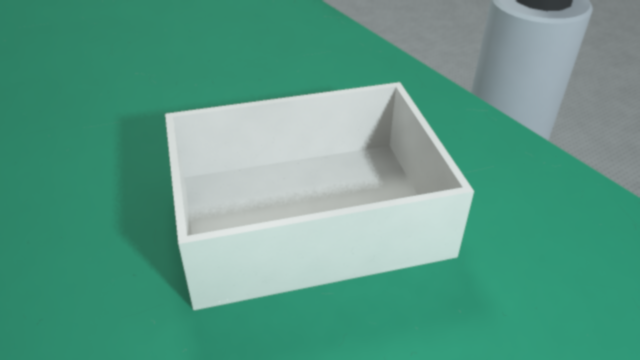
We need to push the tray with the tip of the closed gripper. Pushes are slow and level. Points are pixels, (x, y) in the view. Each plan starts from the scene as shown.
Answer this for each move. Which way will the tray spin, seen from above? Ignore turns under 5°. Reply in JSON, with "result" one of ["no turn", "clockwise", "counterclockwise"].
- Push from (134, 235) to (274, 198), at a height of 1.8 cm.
{"result": "no turn"}
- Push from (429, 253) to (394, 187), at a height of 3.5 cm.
{"result": "counterclockwise"}
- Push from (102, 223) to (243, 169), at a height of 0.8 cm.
{"result": "clockwise"}
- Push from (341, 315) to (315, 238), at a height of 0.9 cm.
{"result": "no turn"}
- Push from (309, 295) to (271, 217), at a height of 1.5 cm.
{"result": "clockwise"}
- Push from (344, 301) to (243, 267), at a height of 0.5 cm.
{"result": "clockwise"}
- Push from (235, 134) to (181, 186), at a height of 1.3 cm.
{"result": "counterclockwise"}
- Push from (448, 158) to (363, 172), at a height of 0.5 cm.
{"result": "counterclockwise"}
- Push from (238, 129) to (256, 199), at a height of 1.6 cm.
{"result": "counterclockwise"}
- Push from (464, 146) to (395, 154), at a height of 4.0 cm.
{"result": "no turn"}
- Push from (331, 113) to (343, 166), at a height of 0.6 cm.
{"result": "clockwise"}
